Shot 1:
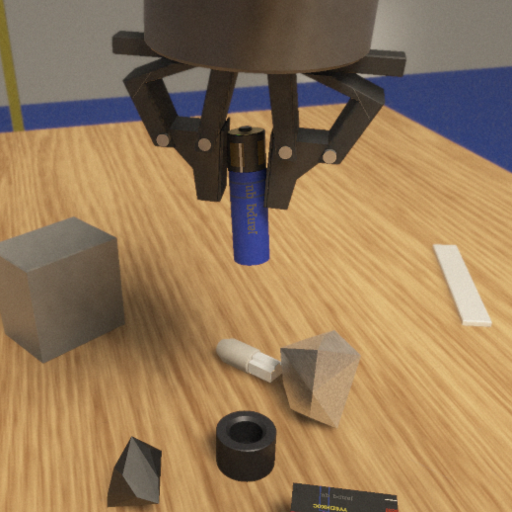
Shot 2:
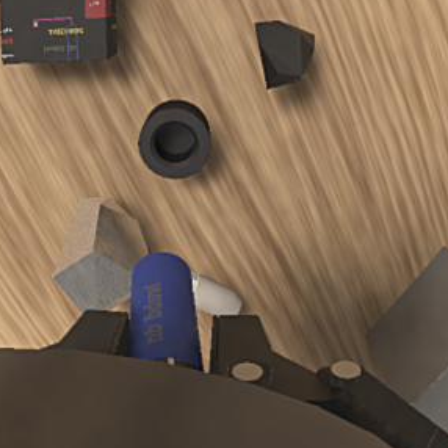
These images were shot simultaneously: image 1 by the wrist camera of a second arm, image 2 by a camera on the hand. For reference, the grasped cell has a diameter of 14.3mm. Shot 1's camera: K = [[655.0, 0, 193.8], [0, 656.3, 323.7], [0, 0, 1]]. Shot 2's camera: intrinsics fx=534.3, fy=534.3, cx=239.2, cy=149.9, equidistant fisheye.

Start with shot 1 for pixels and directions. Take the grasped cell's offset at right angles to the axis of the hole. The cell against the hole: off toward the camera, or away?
away

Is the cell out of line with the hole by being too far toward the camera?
No

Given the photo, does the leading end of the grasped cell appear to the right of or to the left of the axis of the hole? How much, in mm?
0.5 mm right

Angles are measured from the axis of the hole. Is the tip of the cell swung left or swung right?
It's swung right.

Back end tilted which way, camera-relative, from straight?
Away from the camera.

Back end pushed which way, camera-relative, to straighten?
Toward the camera.
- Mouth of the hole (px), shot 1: (246, 429)
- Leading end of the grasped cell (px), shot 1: (251, 259)
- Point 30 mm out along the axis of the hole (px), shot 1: (247, 376)
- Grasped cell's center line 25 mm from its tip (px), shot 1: (248, 197)
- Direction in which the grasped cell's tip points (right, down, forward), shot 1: [0.09, 0.88, 0.46]
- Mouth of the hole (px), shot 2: (174, 144)
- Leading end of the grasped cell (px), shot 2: (161, 276)
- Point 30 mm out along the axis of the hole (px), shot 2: (169, 170)
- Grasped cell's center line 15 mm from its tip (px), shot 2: (163, 314)
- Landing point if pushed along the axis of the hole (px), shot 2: (176, 170)
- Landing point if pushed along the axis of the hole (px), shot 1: (247, 414)

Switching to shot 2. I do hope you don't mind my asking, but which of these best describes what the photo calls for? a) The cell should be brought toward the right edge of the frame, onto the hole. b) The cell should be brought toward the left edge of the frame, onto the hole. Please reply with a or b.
b

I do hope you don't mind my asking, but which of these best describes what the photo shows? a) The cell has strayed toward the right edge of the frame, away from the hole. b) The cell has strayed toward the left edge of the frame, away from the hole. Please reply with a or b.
a

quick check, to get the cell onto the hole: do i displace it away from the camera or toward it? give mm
toward the camera, 9.8 mm

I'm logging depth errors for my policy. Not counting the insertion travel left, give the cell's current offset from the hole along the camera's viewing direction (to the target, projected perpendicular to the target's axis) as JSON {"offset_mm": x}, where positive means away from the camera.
{"offset_mm": 9.8}
